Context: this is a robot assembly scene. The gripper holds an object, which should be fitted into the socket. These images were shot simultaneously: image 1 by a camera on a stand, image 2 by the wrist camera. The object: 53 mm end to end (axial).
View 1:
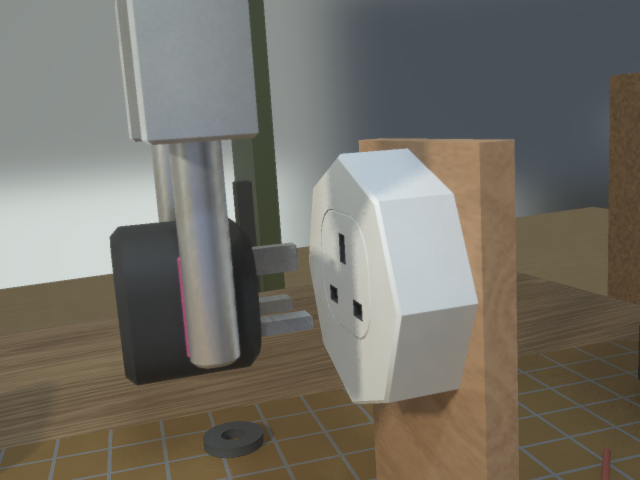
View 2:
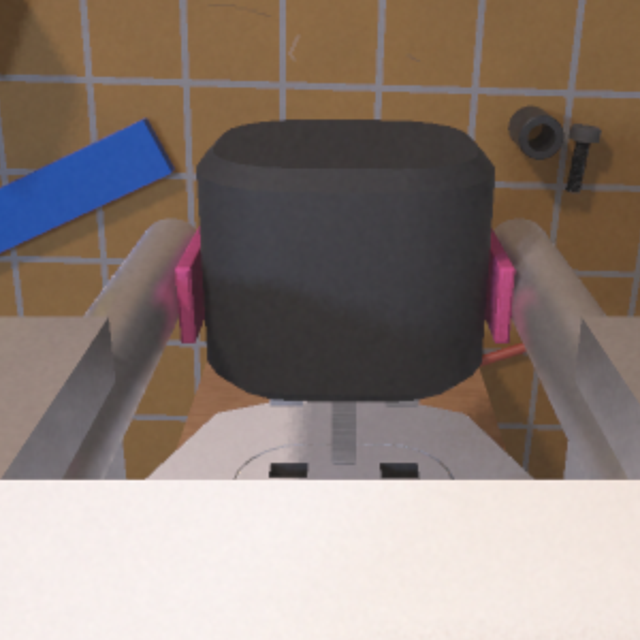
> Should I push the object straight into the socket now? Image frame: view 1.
Yes. It's lined up and straight, so slide it straight in.
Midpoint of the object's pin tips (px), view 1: (297, 280)
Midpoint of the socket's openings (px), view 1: (343, 272)
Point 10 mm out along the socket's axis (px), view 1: (313, 276)
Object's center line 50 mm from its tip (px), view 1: (128, 302)
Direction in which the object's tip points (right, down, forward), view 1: [0.95, -0.11, 0.29]
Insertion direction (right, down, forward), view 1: [0.95, -0.11, 0.29]
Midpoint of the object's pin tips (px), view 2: (344, 429)
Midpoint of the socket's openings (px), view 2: (343, 500)
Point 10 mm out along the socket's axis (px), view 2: (344, 454)
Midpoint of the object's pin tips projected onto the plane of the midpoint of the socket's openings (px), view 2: (343, 498)
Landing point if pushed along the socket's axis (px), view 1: (343, 273)
